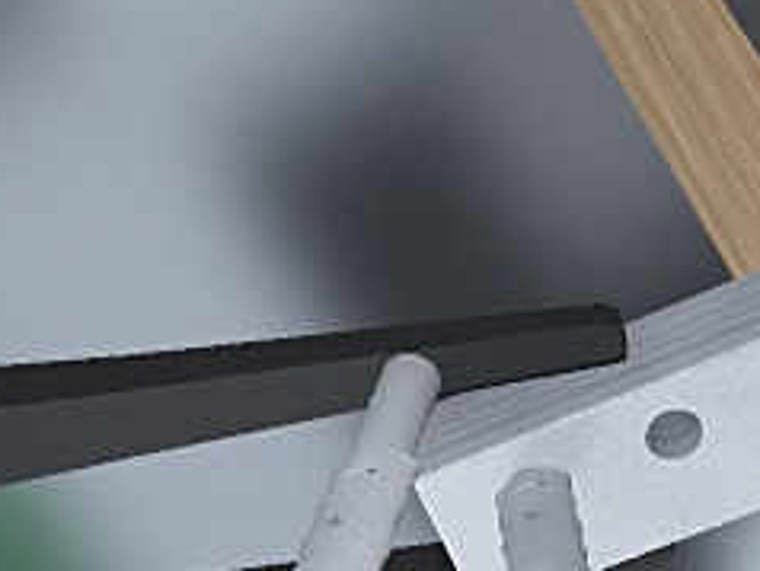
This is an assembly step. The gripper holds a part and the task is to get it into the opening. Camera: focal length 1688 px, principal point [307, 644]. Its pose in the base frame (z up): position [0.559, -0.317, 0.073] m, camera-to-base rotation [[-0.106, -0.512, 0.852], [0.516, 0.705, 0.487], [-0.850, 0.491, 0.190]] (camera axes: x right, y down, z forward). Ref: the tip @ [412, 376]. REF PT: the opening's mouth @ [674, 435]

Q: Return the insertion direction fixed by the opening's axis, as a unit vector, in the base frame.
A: [0.99, 0.00, -0.14]
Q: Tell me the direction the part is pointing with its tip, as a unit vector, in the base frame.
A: [0.88, -0.06, -0.47]
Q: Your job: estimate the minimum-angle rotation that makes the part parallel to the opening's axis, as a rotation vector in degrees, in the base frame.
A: [0, -20, 3]
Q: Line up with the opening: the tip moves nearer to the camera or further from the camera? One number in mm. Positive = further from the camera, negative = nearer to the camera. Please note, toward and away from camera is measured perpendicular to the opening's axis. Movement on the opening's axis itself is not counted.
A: 23.4
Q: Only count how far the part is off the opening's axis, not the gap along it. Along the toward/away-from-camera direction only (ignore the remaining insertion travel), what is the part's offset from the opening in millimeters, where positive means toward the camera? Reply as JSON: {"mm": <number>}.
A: {"mm": 23.4}
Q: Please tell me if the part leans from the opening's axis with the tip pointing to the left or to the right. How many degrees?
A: 19 degrees right
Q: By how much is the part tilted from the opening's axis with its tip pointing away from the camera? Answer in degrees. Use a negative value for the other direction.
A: -9
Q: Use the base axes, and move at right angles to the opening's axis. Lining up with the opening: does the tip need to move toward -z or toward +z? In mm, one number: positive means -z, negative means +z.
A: 19.0
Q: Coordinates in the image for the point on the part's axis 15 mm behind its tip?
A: [375, 472]
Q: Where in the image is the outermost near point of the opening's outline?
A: [669, 410]
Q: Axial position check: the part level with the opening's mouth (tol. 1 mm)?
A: no
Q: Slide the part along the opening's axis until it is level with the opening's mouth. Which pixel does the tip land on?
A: [407, 310]
